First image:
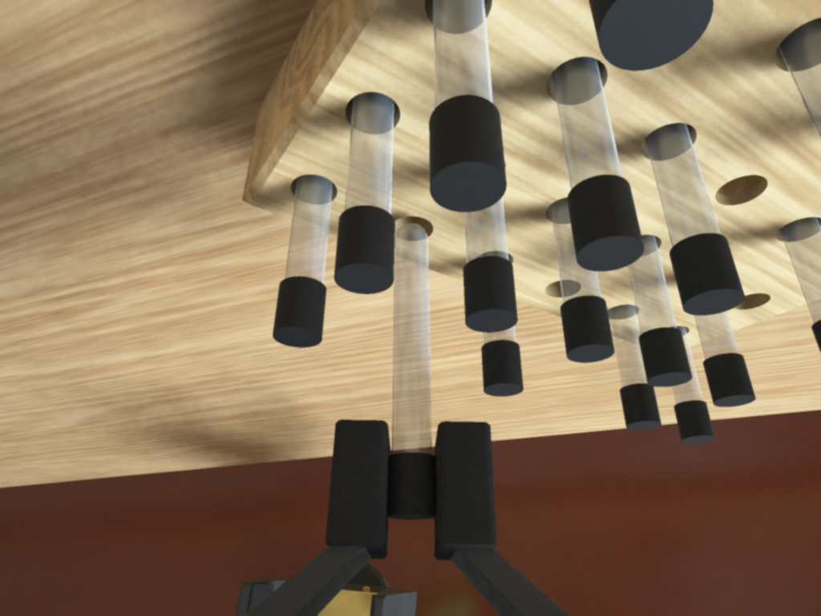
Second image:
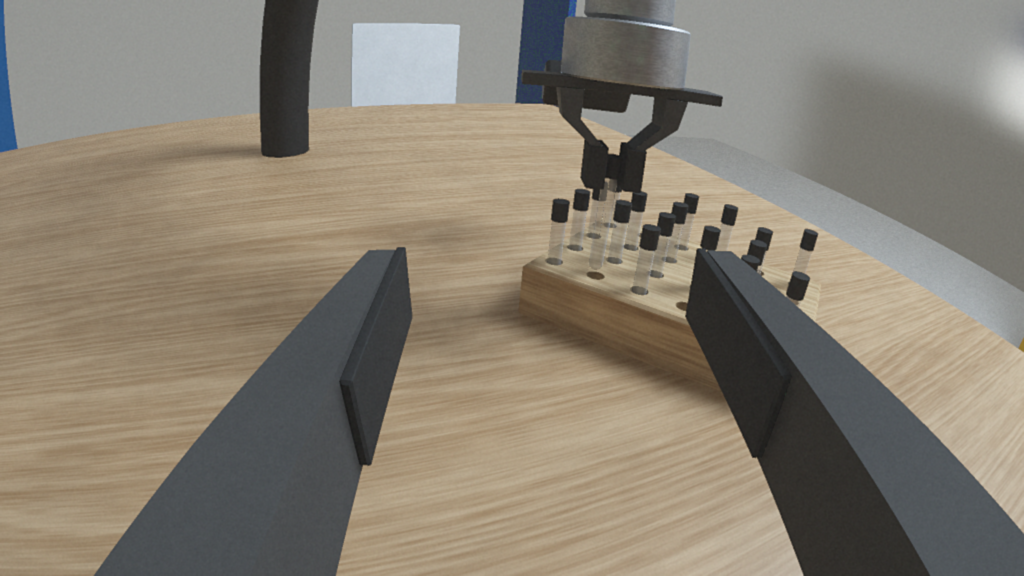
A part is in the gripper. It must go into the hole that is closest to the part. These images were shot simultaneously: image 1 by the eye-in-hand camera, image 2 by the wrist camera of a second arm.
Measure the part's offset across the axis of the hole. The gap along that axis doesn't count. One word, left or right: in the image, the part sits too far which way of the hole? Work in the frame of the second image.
left
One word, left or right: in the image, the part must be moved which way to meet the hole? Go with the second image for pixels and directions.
right
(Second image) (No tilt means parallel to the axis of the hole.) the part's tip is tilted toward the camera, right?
no
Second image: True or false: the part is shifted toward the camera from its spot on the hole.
False
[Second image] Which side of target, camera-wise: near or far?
Far.
